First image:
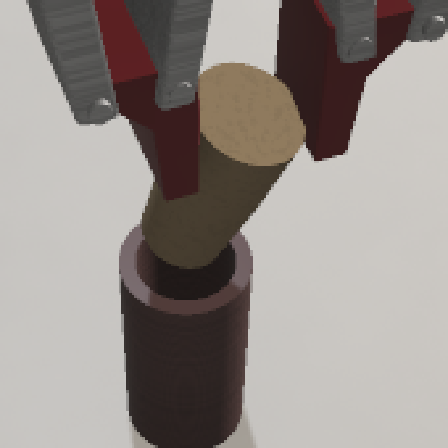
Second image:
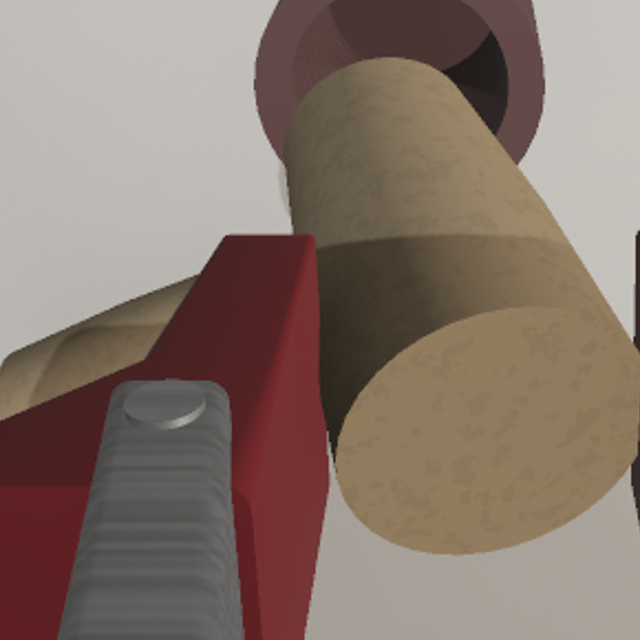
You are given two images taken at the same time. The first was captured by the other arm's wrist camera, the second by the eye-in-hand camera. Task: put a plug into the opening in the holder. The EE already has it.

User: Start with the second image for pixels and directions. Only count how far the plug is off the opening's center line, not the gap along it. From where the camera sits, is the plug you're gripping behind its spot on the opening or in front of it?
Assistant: Behind

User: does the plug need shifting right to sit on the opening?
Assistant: yes

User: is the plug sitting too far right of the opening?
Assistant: no

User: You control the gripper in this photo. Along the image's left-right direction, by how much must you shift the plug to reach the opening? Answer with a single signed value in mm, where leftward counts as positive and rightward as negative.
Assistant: -1.1 mm

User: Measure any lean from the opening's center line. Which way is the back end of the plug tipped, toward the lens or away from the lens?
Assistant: Away from the lens

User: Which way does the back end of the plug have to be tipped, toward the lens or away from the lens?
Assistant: Toward the lens

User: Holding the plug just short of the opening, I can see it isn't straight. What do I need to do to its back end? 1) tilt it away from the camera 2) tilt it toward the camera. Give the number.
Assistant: 2

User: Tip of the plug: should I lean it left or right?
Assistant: Right.
